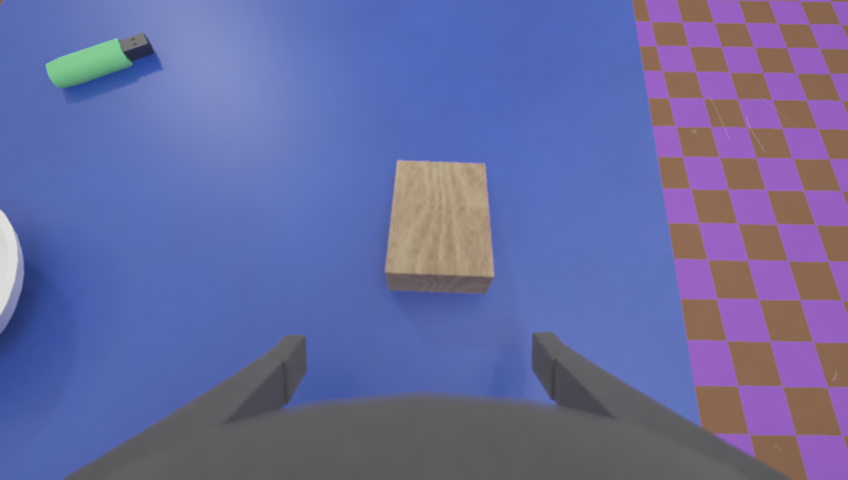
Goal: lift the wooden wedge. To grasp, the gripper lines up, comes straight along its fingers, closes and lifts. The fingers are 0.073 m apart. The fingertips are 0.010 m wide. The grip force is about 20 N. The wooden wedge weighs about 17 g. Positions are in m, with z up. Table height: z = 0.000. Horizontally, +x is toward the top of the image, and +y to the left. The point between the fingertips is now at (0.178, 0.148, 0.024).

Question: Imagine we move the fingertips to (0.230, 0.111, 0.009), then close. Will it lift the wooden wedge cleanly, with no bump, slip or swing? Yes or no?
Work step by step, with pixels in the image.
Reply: Open fingertips: (423, 227) and (605, 225)
Their height above the table: 0.009 m
Way in: a finger hits the wooden wedge at (406, 247).
Answer: No

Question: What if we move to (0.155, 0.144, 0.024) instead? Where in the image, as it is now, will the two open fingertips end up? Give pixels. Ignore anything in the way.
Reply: (314, 429) and (552, 426)
